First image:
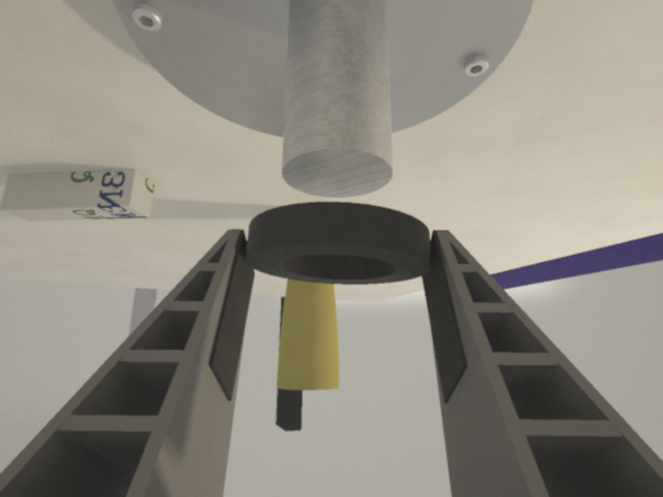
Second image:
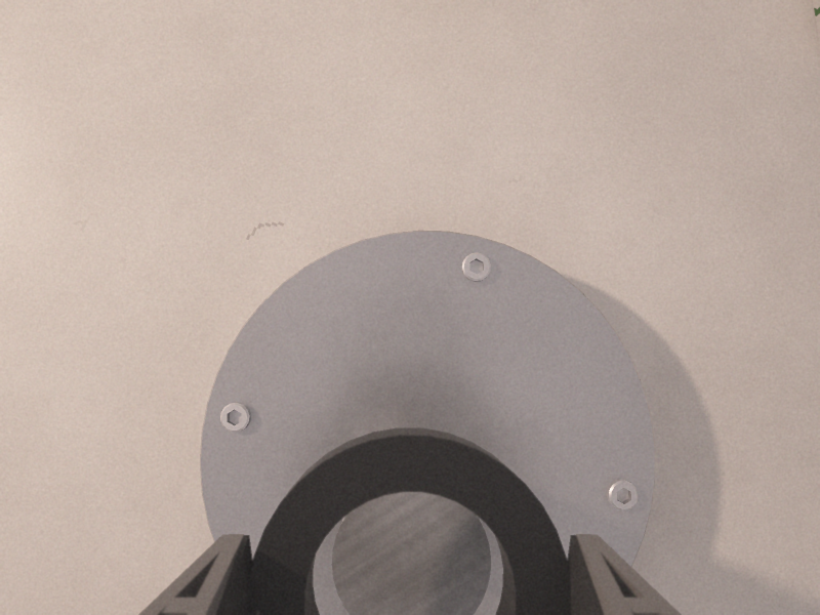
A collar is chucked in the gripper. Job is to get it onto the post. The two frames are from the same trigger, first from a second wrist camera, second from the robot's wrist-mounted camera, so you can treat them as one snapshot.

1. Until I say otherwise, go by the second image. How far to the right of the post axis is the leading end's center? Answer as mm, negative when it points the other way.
-0.4

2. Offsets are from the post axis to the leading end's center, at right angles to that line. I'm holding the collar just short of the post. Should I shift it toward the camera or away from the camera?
I should shift it away from the camera.

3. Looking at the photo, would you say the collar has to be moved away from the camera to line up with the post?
Yes
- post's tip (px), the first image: [337, 176]
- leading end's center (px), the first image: [338, 234]
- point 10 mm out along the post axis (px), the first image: [337, 218]
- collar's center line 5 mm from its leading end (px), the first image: [337, 255]
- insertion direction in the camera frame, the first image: [0.01, -0.97, 0.26]
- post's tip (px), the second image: [411, 561]
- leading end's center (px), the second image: [408, 575]
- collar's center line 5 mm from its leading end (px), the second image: [410, 590]
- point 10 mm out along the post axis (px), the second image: [411, 587]
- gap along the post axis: 12.8 mm
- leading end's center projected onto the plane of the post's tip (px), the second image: [408, 544]
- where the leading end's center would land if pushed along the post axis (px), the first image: [339, 181]

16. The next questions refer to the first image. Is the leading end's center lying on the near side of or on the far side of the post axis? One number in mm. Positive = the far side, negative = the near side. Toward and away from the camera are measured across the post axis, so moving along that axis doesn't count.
2.5

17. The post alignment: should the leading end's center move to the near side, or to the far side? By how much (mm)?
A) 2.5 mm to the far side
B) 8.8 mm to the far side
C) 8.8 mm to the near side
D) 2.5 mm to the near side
D

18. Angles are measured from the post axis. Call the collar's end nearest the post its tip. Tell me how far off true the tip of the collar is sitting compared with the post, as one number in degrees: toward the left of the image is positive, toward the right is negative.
-2°

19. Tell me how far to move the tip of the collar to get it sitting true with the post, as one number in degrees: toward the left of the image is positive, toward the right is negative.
2°
